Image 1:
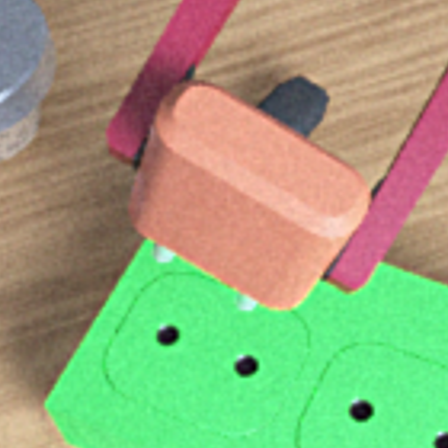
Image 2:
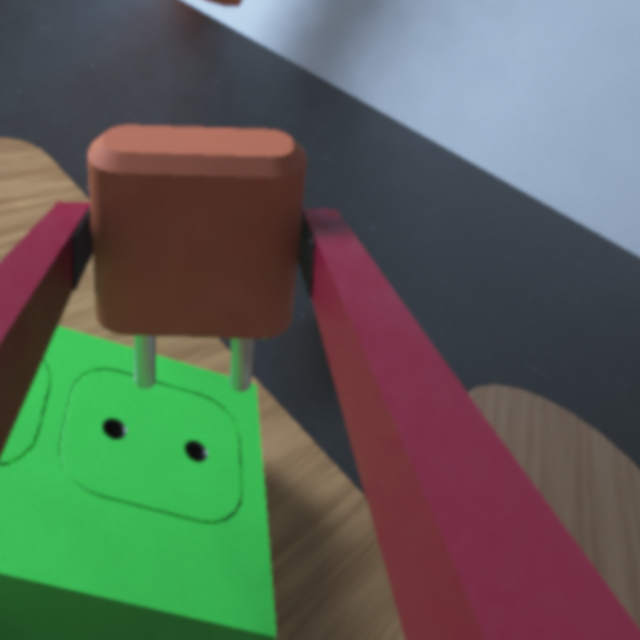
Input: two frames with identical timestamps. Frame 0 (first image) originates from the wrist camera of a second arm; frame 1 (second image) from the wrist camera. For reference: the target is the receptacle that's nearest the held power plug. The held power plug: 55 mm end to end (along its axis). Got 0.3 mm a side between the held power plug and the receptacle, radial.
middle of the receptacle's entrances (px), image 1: [206, 350]
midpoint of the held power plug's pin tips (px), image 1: [203, 277]
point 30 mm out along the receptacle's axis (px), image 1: [186, 279]
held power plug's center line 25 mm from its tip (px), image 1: [229, 227]
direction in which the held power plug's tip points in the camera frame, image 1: [-0.29, 0.36, 0.89]
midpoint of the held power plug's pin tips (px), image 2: [192, 384]
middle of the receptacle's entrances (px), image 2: [155, 439]
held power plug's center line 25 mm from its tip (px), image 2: [195, 284]
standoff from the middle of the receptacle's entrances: 23.0 mm
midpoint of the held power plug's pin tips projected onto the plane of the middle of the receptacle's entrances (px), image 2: [153, 459]
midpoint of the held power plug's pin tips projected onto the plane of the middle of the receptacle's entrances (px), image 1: [218, 332]

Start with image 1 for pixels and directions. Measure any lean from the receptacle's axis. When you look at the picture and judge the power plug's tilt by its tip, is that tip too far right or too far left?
The tip is too far left.

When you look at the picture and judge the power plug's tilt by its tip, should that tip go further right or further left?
The tip should go further right.

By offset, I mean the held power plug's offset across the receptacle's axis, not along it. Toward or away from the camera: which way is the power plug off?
Away from the camera

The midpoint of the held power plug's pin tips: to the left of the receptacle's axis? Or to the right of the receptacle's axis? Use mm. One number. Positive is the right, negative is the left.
3.4

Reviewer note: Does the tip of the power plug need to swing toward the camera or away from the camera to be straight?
The tip needs to swing 14° toward the camera.

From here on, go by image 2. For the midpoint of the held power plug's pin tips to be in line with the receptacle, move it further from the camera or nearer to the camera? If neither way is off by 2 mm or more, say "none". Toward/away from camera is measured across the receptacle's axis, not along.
further
